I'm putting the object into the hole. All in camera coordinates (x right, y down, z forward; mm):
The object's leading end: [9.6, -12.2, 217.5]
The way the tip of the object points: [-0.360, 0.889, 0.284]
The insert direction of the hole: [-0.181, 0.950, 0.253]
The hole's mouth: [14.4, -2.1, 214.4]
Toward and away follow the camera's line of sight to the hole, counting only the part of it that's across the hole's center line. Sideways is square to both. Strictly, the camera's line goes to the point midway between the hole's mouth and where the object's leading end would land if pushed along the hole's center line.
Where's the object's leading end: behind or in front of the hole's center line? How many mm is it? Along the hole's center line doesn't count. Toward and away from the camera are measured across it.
5.0 mm behind
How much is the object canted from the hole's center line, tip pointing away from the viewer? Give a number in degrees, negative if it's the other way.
2
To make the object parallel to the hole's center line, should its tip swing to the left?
No
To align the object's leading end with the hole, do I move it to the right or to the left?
Right
